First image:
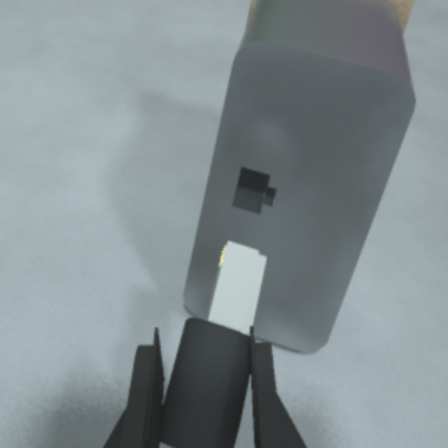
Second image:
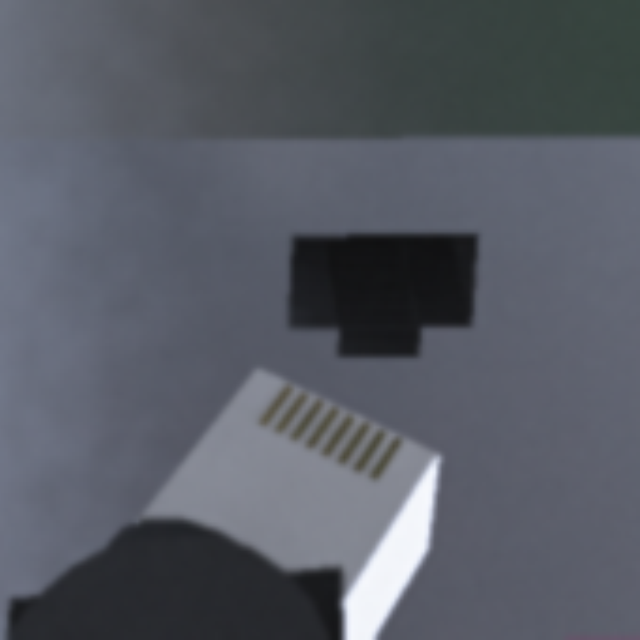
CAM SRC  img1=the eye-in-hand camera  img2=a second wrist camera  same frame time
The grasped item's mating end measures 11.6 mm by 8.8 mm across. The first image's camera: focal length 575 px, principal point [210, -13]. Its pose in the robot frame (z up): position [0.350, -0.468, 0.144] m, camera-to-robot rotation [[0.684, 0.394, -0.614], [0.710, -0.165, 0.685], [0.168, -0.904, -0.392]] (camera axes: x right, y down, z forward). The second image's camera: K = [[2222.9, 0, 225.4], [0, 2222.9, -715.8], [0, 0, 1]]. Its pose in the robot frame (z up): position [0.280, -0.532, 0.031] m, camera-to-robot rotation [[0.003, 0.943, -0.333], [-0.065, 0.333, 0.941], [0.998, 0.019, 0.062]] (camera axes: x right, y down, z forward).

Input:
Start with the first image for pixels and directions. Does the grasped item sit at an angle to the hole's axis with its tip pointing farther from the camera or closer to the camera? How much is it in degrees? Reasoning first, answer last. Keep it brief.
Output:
If it were straight, the grasped item would be seen about 46° from end-on
It's seen about 79° from end-on
Its back end leans 79 - 46 = 33° farther from the camera, so its tip points closer to the camera
Final answer: Closer, 33°

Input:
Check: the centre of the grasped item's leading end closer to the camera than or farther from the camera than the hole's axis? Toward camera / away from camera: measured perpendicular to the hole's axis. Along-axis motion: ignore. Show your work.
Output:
The first image: tip at [240, 250], hole at [250, 190]
The second image: tip at [342, 454], hole at [382, 281]
Let g be the gap along the axis, d the offset away from the first image's camera, and s the offset to the right in the first image
s ≈ 0.6 mm
In the first image it looks 12.2 mm out along the axis: 0.66 g + 0.75 d = 12.2
In the second image it looks -4.1 mm across the axis (right is positive): -0.98 d - 0.18 s = -4.1
Solving: g = 13.9 mm, d = 4.1 mm
Final answer: Farther

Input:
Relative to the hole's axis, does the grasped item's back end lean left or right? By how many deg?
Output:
Left, 1°
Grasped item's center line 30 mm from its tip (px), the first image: [200, 419]
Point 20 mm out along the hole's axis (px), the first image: [235, 258]
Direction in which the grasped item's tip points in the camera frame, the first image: [0.27, -0.78, 0.56]
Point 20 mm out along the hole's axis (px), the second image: [427, 525]
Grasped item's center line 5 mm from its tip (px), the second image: [303, 512]
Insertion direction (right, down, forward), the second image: [-0.06, -0.24, 0.97]
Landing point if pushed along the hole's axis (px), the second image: [319, 291]
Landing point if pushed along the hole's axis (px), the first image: [250, 204]
